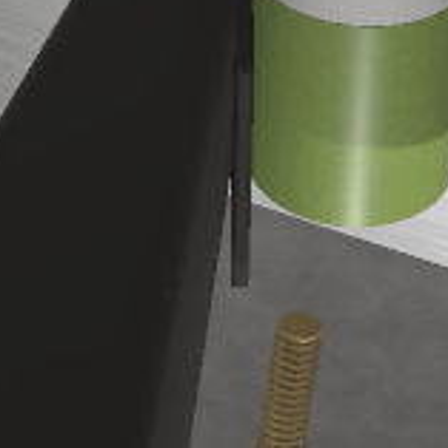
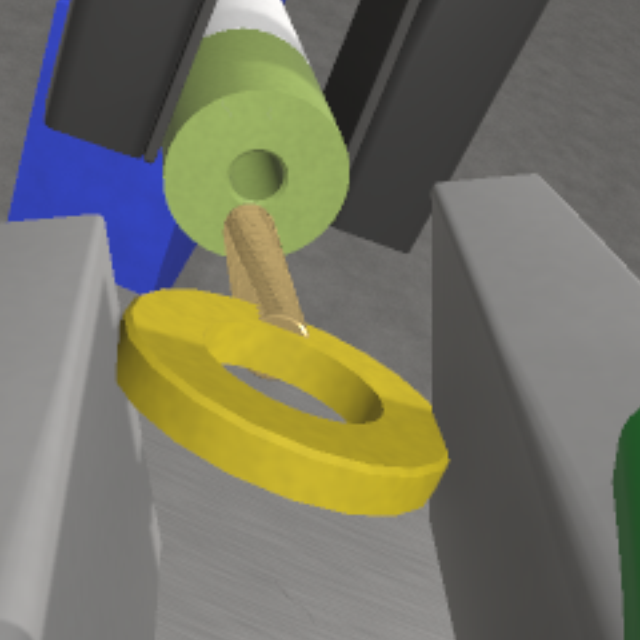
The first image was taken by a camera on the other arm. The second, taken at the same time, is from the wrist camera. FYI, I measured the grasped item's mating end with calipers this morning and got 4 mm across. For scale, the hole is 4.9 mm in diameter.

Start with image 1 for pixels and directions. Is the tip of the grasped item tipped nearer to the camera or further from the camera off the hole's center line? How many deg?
11.2 degrees further
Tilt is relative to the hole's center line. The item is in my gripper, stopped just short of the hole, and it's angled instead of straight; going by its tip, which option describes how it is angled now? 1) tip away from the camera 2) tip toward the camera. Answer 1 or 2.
1
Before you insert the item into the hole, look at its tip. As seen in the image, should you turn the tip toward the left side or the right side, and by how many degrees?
The left side, 5.6 degrees
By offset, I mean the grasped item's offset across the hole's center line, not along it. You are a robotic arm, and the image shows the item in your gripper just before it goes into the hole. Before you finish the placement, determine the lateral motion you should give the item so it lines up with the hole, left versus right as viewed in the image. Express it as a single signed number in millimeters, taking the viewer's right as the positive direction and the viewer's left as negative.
+3.2 mm
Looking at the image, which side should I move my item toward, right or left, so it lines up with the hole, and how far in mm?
Right, 3.2 mm
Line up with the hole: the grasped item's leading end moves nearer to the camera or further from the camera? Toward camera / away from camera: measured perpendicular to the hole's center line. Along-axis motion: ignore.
Further
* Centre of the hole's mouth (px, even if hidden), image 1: [349, 154]
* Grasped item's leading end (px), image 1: [300, 324]
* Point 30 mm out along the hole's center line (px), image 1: [332, 428]
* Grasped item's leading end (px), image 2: [248, 227]
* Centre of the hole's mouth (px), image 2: [257, 178]
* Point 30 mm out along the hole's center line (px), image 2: [301, 369]
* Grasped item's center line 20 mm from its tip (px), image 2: [268, 318]
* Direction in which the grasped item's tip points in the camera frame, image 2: [0.00, -0.25, 0.97]
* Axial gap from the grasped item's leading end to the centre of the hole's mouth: 15.9 mm
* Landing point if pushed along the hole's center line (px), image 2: [232, 145]
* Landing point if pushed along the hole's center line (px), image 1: [308, 172]
